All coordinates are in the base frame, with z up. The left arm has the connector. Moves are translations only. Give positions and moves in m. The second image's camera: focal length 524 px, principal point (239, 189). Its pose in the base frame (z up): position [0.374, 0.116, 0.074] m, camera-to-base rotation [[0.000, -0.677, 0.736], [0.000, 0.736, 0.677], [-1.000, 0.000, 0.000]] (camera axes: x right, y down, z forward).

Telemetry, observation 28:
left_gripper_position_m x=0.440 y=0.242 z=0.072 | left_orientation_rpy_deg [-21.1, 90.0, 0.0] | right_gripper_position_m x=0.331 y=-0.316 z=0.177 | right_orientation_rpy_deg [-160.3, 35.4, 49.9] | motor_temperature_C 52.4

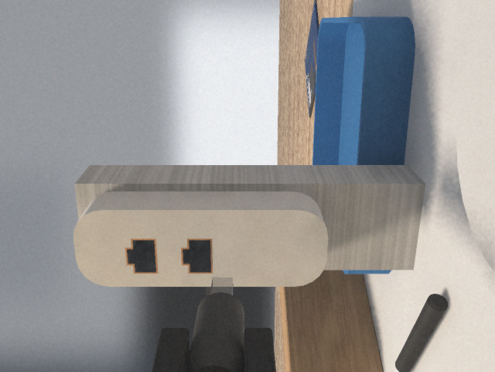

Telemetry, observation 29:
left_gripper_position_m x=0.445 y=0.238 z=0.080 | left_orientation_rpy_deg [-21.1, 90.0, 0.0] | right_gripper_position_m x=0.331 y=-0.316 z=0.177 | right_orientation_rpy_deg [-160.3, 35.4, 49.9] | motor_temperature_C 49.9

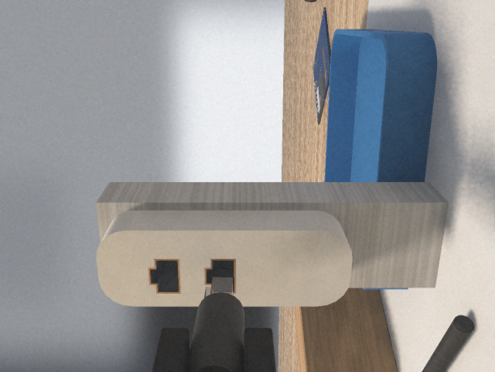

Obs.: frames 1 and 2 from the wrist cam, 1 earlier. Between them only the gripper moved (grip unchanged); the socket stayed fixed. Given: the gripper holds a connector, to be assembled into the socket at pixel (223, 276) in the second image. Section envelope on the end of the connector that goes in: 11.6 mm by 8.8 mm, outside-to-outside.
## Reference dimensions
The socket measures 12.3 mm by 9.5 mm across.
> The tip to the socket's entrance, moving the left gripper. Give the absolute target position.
x=0.453 y=0.239 z=0.080
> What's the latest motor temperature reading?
49.9 C
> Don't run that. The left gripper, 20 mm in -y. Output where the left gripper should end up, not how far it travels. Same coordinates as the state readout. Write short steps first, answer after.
Now at x=0.445 y=0.238 z=0.080
Move by x=0.000 y=-0.020 z=0.000
x: 0.445 + 0.000 = 0.445
y: 0.238 - 0.020 = 0.218
z: 0.080 + 0.000 = 0.080
Answer: x=0.445 y=0.218 z=0.080
